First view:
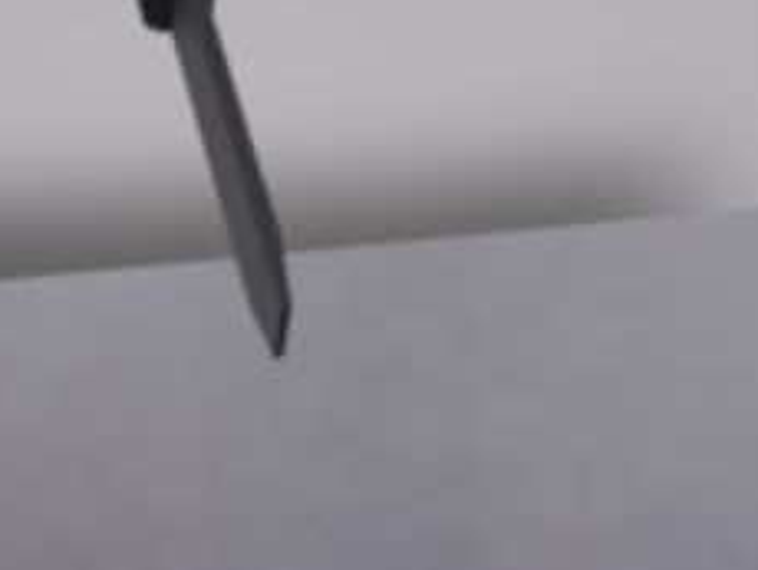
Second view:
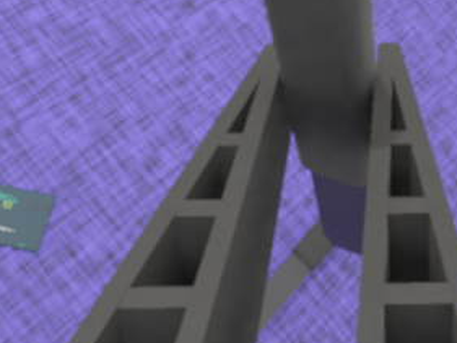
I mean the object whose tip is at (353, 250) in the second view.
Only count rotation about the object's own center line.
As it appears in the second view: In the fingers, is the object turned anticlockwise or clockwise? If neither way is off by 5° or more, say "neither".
clockwise

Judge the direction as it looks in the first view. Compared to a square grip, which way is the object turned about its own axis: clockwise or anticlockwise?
anticlockwise

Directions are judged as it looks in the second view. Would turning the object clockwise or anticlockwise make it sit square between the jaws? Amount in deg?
20° anticlockwise

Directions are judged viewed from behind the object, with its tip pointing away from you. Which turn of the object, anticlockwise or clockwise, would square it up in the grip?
anticlockwise
